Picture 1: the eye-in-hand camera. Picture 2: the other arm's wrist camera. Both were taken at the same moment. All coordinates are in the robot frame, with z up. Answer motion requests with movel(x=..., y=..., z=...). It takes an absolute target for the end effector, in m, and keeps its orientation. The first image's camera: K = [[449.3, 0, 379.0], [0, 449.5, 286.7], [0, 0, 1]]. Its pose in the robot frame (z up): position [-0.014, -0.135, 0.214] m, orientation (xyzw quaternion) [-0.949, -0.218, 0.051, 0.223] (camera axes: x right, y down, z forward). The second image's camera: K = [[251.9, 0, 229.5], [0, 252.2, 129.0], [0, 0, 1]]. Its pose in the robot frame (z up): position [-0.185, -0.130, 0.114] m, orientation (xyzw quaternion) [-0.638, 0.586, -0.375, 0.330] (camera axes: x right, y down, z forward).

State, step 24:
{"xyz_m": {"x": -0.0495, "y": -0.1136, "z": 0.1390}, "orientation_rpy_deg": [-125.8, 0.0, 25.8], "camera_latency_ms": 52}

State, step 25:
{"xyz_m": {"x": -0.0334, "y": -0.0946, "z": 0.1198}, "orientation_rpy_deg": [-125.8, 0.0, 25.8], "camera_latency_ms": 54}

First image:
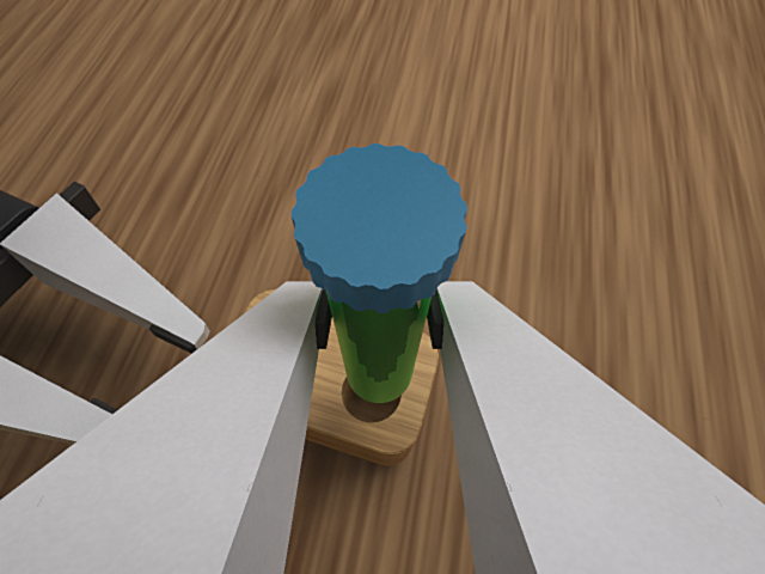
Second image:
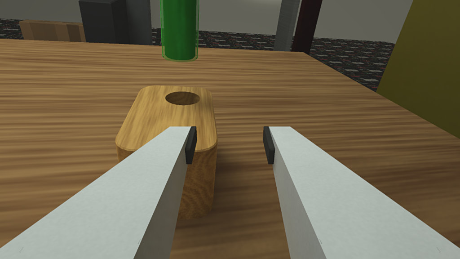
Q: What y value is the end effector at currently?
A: -0.0946 m
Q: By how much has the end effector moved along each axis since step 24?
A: {"x": 0.0161, "y": 0.0190, "z": -0.0192}
